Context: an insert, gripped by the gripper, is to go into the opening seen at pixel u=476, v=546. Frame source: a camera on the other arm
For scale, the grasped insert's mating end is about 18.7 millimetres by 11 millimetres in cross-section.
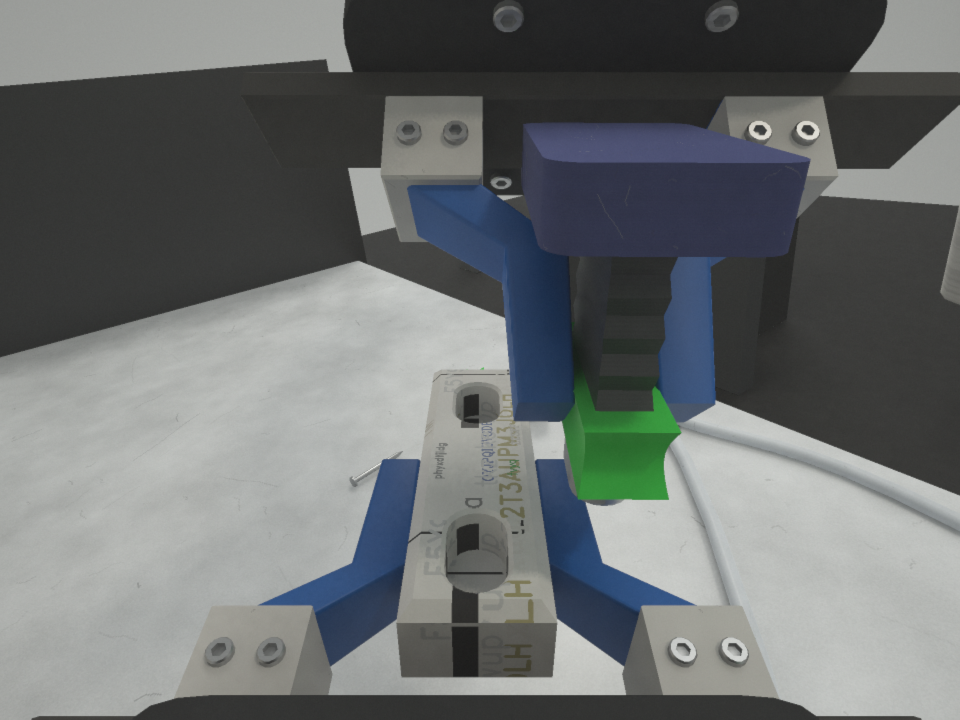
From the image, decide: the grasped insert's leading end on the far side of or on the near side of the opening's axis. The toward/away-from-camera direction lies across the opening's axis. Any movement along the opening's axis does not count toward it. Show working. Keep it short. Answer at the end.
Tip at (595, 473), opening at (476, 546)
Gap along the axis ≈ 9.7 mm
Pushed straight in, it lands at (590, 514)
Its miss has a component of 42.6 px to the far side
Scale that way ≈ 3.83 px/mm
Offset = 42.6 / 3.83 = 11.1 mm
Answer: far side
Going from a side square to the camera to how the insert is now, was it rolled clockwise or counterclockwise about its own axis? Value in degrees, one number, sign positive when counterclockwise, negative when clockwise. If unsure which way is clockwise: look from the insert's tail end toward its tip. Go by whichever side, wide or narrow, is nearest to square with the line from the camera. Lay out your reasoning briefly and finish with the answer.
Across its tip, its midline runs from (567, 473) to (623, 473)
Square to the camera, that would run from (566, 469) to (624, 477)
So it's rolled about 13° counterclockwise
Answer: 13
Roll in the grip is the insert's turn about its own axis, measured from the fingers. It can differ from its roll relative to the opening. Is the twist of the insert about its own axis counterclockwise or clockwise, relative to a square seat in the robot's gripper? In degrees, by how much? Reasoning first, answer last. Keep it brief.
Across its tip, its midline runs from (567, 473) to (623, 473)
Square in the fingers, that would run from (567, 473) to (623, 473)
So it's rolled about 0°
Answer: 0°
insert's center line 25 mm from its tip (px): (609, 351)
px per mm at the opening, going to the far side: 4.2
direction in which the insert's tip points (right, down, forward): [0.00, 0.89, 0.45]
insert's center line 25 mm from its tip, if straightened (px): (609, 351)
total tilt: 0°
